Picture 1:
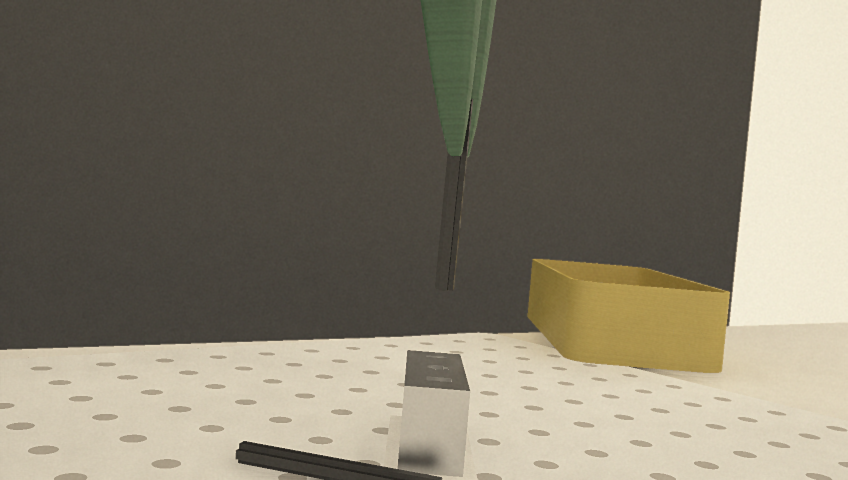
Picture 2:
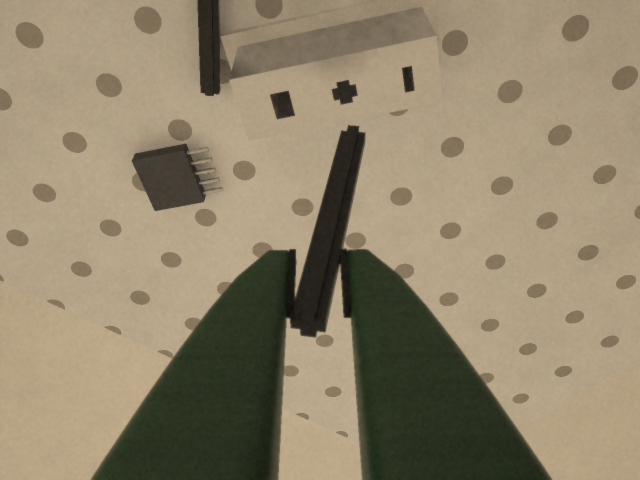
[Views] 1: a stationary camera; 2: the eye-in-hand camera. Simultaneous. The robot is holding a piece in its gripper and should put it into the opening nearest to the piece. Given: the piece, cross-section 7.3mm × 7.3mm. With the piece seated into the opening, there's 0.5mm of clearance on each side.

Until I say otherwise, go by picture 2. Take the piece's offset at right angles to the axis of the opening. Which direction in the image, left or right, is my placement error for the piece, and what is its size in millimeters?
Right, 1.0 mm
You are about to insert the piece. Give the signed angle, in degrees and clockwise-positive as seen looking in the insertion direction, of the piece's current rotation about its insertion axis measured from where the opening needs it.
+12°
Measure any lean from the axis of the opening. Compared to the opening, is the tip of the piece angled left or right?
Right.
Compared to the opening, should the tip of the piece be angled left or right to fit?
Left.
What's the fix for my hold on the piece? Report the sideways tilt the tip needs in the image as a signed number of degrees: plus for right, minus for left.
-11°
